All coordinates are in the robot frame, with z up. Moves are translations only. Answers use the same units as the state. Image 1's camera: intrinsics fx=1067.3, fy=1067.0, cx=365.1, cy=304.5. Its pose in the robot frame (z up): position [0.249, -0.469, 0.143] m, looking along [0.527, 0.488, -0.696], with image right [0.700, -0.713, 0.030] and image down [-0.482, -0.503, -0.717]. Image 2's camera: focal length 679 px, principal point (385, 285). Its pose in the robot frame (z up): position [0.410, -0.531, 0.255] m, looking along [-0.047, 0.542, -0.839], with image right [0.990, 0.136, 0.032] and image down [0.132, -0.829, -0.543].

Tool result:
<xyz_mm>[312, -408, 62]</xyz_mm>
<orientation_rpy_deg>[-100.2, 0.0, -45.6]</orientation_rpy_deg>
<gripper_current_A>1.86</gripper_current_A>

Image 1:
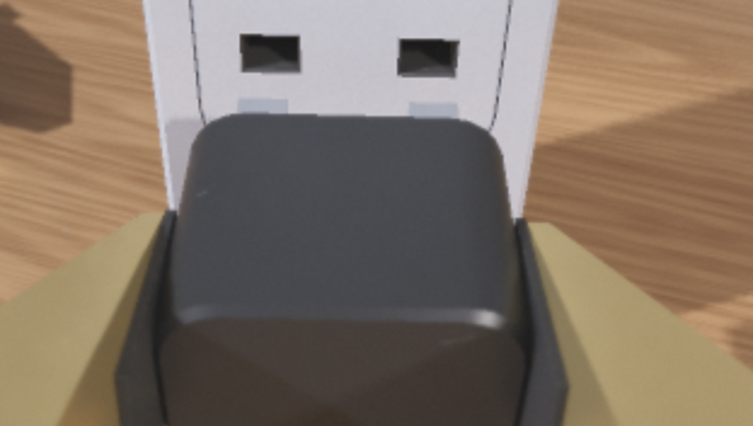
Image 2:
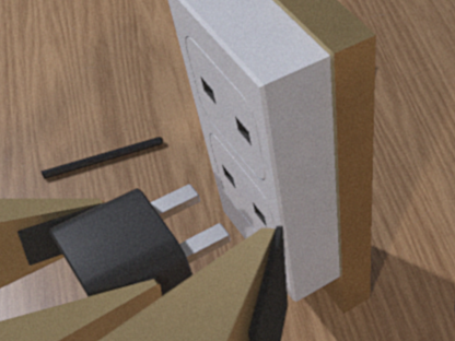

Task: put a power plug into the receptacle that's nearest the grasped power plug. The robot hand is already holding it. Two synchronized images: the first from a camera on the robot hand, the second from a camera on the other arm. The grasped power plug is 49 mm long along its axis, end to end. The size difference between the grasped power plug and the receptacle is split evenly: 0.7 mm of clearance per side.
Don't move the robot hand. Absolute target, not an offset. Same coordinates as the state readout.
[312, -408, 62]
